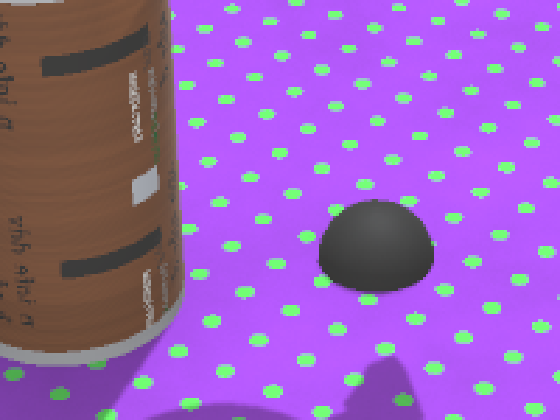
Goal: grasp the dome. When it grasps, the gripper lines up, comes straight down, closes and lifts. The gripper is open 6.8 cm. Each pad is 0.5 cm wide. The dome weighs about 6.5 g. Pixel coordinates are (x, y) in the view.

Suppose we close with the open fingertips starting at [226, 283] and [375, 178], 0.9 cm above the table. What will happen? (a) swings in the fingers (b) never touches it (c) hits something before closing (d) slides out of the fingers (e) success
b
